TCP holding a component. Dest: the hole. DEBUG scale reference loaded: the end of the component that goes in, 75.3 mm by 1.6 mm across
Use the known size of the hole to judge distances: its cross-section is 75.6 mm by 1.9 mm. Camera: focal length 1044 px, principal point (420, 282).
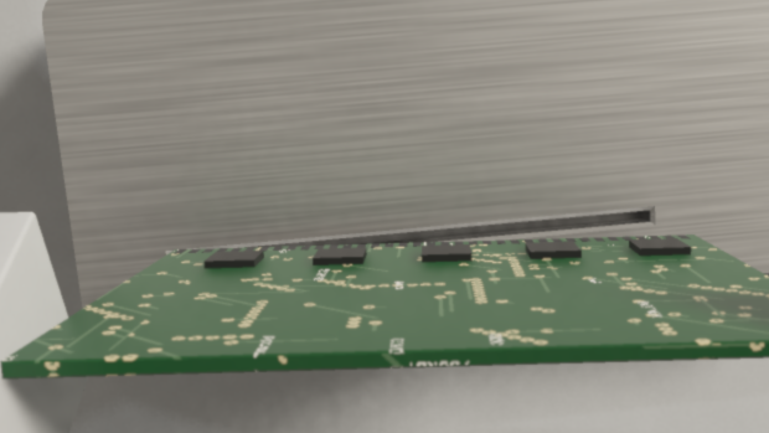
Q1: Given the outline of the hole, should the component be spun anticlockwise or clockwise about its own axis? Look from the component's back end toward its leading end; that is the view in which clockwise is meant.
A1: anticlockwise

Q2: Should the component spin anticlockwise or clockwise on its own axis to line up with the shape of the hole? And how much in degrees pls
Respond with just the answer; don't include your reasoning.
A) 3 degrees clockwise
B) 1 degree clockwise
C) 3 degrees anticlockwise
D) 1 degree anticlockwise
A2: C

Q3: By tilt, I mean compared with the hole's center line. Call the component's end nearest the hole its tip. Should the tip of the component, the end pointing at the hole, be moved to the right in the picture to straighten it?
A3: No

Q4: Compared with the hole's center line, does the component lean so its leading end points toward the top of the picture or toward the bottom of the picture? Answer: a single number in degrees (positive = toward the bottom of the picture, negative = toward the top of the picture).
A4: -1

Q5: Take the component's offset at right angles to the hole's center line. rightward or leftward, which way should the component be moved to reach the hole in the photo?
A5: leftward

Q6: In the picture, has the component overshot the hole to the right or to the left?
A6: It has overshot to the right.

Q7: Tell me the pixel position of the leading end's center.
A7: (433, 247)

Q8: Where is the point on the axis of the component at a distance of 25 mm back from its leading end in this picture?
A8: (434, 278)

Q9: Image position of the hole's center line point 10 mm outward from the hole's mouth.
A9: (420, 246)

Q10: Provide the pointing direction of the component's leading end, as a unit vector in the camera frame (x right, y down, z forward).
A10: [0.01, -0.18, 0.98]

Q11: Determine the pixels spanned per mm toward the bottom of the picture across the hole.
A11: 6.4

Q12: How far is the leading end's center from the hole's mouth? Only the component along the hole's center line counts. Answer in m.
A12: Can't tell exactly when looking along the axis: probably 0.008 to 0.025 m. A look from the side would help.

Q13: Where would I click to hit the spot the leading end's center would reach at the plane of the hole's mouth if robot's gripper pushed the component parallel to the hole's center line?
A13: (426, 237)
